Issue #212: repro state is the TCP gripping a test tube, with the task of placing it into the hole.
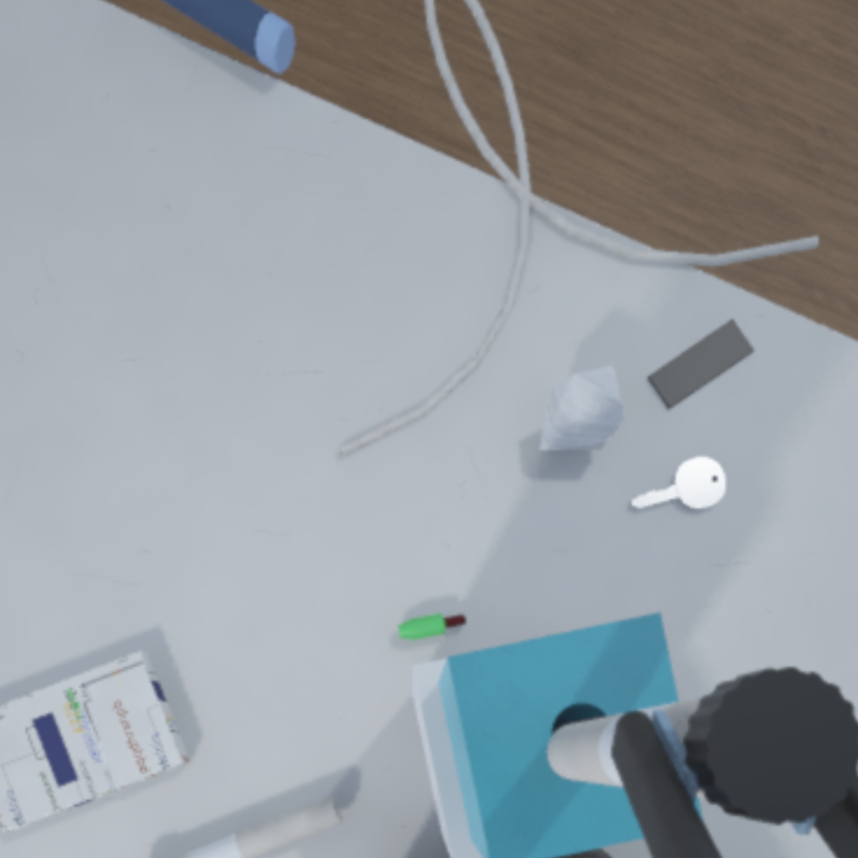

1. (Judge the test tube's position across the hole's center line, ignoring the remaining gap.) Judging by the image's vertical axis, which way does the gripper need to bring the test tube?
Up
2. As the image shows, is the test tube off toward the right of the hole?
No
